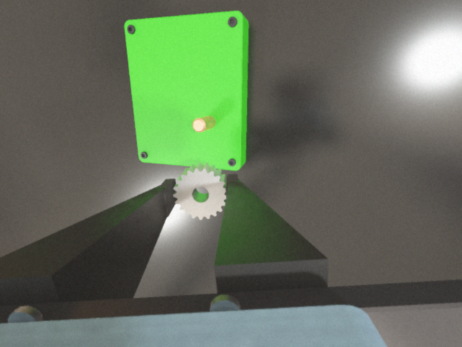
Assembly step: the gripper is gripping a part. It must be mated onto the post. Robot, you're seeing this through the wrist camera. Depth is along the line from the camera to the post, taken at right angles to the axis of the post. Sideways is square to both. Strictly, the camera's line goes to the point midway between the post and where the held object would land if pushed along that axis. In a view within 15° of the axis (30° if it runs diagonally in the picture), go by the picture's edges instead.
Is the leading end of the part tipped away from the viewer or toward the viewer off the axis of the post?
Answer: Away

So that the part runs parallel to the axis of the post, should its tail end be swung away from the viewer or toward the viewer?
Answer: Away

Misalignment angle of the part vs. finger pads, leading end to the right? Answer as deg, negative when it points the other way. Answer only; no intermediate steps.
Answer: 0

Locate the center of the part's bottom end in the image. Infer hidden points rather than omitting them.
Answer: (203, 186)

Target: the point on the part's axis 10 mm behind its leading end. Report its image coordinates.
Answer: (201, 192)

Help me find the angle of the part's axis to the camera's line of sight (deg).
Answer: 21 degrees

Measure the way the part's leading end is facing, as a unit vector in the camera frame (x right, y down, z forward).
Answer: [0.01, -0.28, 0.96]

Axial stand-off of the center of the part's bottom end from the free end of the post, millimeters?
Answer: 10 mm

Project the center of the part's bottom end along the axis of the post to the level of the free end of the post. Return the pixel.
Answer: (210, 180)

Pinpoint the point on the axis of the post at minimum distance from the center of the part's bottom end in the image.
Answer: (190, 127)
